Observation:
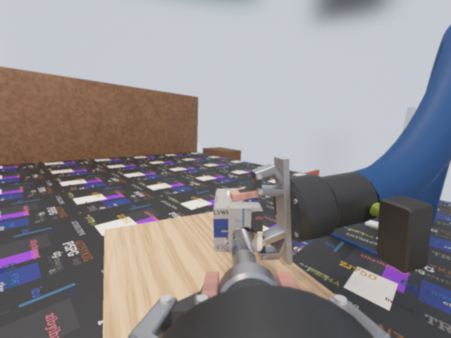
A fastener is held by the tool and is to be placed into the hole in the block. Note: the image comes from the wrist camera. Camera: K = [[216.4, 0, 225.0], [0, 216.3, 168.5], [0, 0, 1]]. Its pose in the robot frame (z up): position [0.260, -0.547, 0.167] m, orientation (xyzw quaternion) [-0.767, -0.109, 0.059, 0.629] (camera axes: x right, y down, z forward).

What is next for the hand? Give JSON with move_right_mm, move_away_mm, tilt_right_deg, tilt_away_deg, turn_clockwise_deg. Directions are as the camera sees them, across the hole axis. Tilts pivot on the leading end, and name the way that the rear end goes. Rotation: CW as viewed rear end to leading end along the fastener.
{"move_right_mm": 4.1, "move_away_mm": 2.9, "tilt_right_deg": 0, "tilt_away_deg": 10, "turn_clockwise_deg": 0}
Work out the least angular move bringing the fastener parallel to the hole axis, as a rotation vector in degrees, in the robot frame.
[9, 2, 2]
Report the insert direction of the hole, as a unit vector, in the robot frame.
[-0.24, 0.97, -0.01]
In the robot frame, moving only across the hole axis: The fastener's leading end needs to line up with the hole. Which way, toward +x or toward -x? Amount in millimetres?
+x, 4.4 mm
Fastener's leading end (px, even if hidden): [240, 236]
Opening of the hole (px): [245, 237]
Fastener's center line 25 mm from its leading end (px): [242, 247]
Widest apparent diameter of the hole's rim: 19 px
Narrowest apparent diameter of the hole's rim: 17 px
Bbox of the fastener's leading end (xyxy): [232, 228, 248, 244]
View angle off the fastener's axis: 19°
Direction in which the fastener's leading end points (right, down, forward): [0.02, -0.02, 1.00]
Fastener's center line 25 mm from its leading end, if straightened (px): [242, 252]
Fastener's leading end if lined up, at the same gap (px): [245, 238]
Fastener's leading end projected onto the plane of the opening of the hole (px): [240, 235]
